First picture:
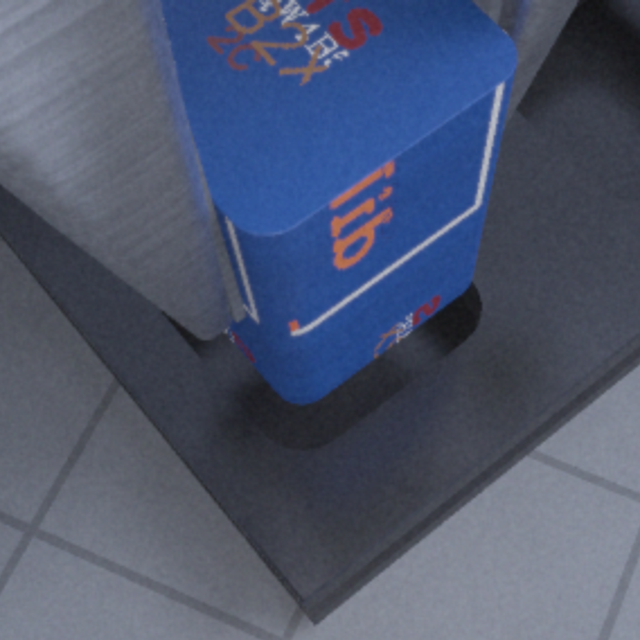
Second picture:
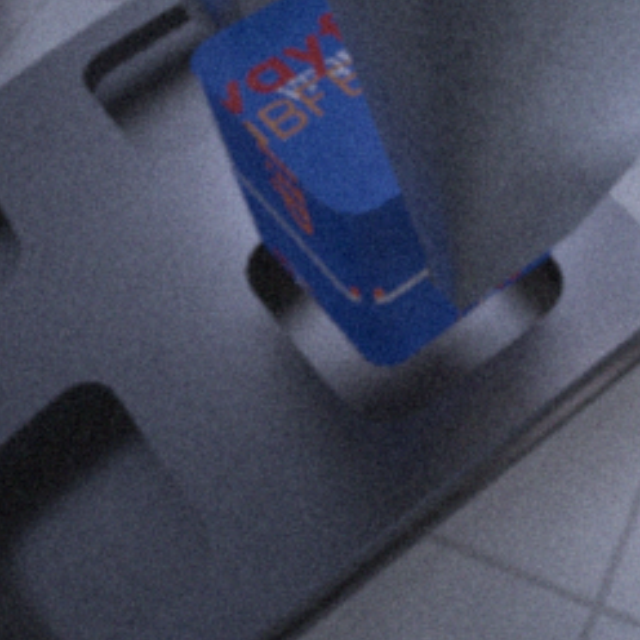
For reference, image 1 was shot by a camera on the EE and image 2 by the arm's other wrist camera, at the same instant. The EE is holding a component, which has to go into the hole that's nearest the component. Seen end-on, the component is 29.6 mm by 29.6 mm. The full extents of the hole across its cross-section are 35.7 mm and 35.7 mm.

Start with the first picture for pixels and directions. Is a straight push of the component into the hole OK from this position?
Yes. It's lined up and straight, so guide it straight in.

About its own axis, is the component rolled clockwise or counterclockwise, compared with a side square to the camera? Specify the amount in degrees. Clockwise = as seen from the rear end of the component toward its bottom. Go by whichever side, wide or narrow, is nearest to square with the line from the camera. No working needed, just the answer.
32° counterclockwise

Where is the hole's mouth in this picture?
(317, 296)

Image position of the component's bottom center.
(317, 262)

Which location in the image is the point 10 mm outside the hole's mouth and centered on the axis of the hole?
(311, 251)

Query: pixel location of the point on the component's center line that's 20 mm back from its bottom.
(303, 142)

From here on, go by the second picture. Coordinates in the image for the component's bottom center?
(403, 231)

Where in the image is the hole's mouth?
(401, 270)

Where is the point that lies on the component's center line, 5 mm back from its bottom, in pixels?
(400, 209)

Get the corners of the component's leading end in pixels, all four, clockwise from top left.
(247, 225), (422, 112), (566, 244), (381, 379)

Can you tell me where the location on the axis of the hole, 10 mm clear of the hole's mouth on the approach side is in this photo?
(396, 231)

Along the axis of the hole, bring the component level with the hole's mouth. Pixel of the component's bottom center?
(407, 266)

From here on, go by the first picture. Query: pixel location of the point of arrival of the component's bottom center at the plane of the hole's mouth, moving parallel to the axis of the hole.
(322, 301)

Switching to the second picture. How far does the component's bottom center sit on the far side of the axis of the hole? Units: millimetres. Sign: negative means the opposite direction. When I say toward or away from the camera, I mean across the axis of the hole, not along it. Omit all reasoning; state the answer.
+1

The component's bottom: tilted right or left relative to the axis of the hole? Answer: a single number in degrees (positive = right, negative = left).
0
